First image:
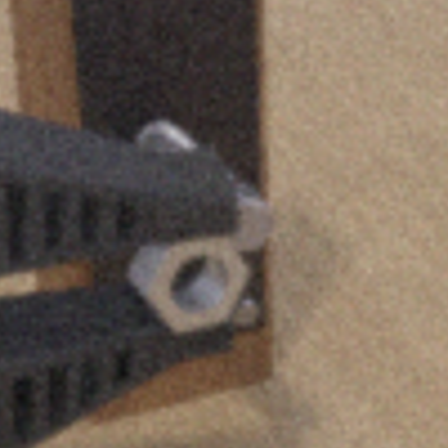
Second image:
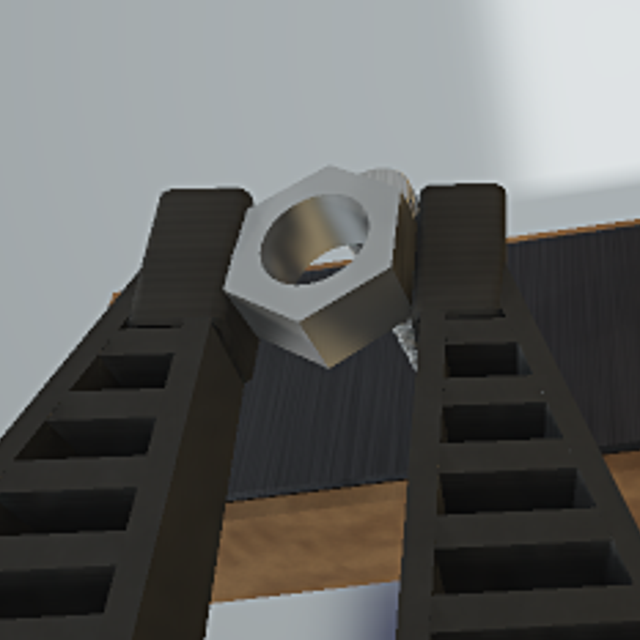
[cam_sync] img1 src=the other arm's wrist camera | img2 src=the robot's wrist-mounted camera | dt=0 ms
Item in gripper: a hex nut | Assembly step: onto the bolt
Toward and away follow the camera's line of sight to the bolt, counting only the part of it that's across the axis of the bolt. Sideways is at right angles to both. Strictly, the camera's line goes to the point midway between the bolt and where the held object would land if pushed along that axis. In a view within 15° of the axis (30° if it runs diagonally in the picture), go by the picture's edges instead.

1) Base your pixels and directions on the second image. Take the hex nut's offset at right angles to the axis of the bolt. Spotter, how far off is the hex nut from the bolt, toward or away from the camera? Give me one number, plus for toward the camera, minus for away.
+14.6 mm
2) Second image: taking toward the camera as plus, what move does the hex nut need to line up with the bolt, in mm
-14.6 mm
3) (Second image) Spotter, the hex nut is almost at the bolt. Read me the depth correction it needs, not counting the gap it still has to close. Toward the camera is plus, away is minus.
-14.6 mm
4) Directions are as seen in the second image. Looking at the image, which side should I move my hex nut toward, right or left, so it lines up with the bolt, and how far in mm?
Right, 6.9 mm
